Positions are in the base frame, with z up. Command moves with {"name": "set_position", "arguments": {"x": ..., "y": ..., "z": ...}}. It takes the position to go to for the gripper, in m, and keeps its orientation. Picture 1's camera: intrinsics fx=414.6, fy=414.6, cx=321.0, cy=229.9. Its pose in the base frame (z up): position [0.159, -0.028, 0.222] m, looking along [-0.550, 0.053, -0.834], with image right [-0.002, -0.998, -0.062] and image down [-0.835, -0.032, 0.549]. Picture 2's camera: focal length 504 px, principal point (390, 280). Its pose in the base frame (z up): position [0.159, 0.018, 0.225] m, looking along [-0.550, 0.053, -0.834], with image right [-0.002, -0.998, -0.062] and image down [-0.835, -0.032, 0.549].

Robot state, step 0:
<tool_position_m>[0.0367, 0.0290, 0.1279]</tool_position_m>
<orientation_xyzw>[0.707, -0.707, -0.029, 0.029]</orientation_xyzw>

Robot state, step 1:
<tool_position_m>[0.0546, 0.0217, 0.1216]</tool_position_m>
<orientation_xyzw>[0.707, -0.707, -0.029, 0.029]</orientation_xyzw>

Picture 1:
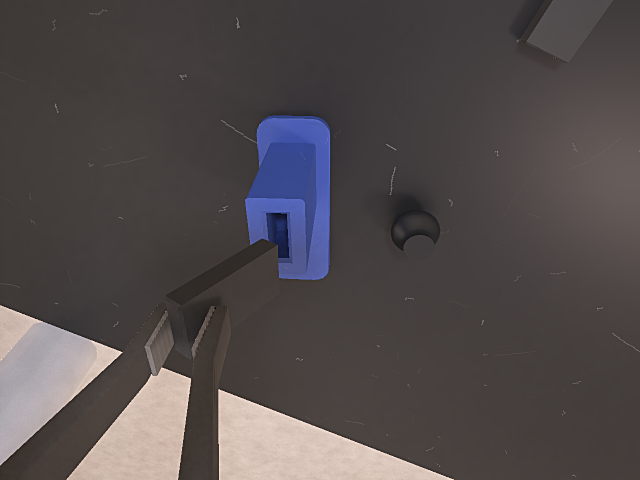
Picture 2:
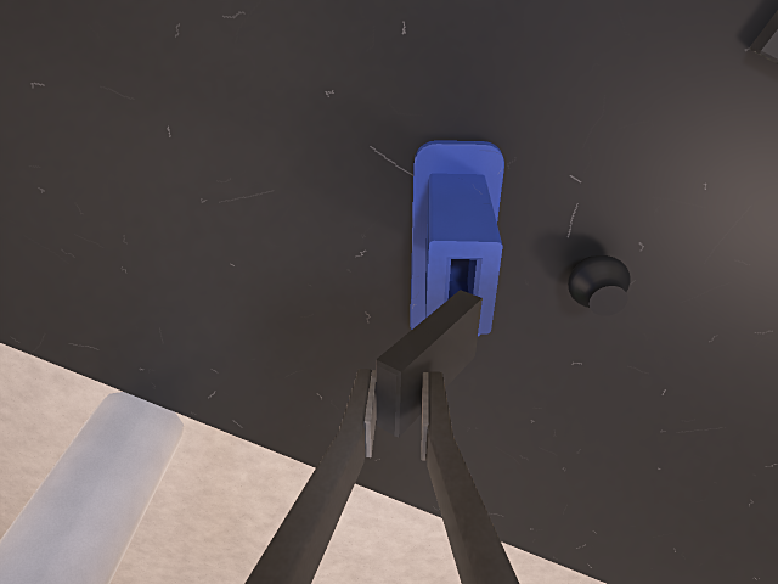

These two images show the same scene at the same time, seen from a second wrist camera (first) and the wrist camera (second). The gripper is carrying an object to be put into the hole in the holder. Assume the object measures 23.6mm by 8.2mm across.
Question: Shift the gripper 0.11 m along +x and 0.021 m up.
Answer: {"name": "set_position", "arguments": {"x": 0.1646, "y": 0.0217, "z": 0.1426}}

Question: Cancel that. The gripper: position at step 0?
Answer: [0.0367, 0.0290, 0.1279]
